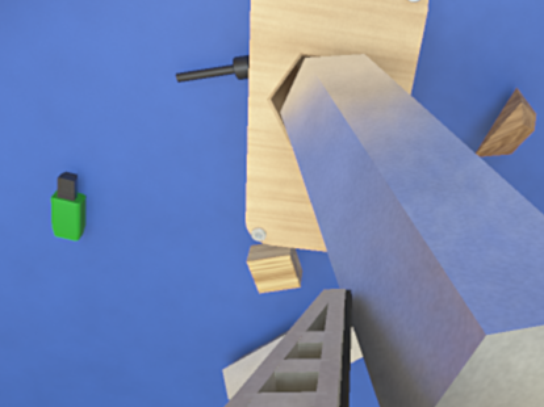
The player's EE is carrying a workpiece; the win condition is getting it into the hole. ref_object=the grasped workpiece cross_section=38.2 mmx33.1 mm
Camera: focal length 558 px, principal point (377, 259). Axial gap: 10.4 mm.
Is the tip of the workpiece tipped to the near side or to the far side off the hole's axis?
far side
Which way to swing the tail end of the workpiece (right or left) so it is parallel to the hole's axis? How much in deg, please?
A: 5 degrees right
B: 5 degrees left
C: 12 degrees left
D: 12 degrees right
C
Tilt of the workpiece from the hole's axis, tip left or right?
left
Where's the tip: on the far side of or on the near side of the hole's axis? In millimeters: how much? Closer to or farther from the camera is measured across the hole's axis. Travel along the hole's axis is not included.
5.2 mm to the near side
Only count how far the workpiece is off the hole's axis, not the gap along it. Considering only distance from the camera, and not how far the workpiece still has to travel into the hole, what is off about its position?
It is too close to the camera
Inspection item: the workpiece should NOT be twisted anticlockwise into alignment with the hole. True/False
True
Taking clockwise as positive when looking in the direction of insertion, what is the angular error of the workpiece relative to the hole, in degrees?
-9°
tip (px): (337, 107)
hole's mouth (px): (325, 108)
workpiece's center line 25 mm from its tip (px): (353, 130)
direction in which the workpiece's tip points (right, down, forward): [-0.24, -0.50, 0.83]
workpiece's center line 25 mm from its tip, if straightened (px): (334, 140)
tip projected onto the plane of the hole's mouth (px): (338, 95)
